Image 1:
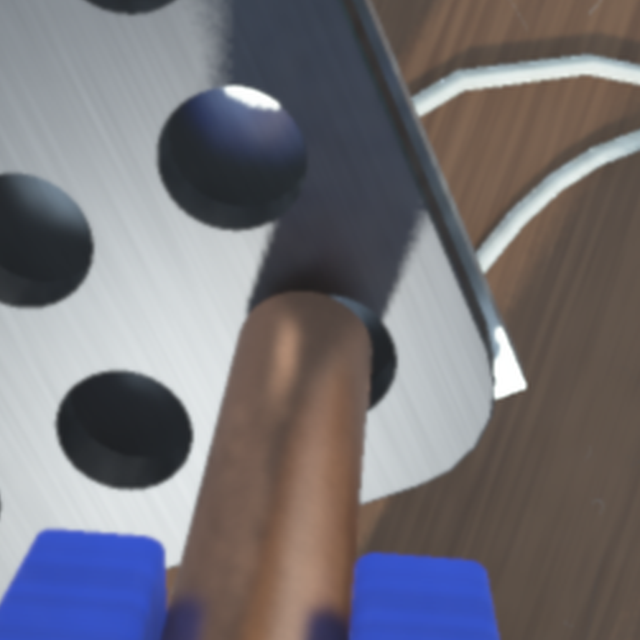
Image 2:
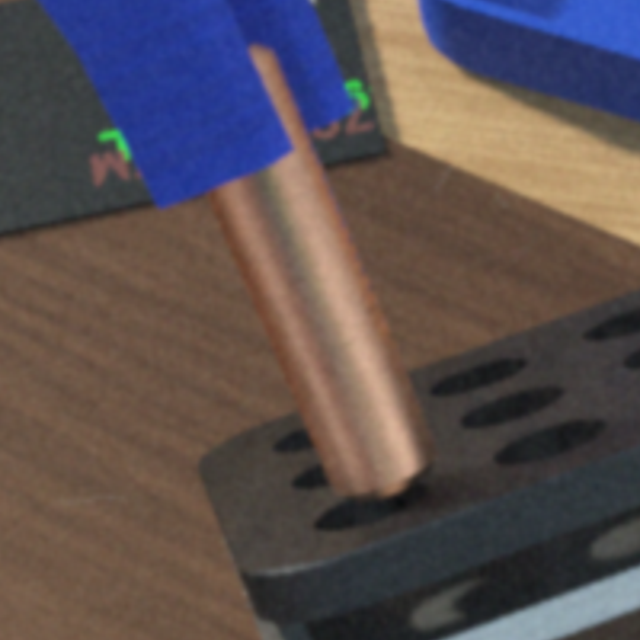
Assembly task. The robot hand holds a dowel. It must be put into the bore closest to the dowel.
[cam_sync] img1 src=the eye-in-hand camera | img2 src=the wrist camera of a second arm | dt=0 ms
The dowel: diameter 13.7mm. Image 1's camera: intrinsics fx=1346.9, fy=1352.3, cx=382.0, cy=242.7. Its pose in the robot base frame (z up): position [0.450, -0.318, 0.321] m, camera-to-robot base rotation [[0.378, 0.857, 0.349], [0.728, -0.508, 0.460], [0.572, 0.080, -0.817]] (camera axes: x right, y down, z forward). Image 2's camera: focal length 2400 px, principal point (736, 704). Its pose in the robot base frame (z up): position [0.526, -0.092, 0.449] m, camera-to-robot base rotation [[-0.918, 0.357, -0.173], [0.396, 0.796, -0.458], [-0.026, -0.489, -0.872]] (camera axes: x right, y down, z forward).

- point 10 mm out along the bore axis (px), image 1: (319, 408)
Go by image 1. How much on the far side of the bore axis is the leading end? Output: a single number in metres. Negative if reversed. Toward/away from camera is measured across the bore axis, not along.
-0.0024
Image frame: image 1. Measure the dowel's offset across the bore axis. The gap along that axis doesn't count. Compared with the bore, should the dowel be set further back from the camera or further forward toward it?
Further back
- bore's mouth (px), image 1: (326, 360)
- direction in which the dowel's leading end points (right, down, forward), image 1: [0.03, -0.44, 0.90]
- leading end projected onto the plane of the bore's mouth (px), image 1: (306, 336)
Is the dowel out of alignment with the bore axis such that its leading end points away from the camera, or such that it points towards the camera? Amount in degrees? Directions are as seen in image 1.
3° towards
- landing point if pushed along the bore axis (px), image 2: (396, 495)
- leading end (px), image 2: (391, 483)
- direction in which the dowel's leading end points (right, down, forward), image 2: [0.33, 0.87, 0.36]
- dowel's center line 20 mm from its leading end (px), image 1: (286, 458)
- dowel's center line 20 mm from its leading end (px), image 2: (328, 331)
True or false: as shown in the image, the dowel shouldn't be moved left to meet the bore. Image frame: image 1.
True
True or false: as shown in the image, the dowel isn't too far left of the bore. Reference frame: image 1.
False
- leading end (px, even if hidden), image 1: (305, 343)
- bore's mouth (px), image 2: (371, 506)
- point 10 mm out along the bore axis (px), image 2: (344, 430)
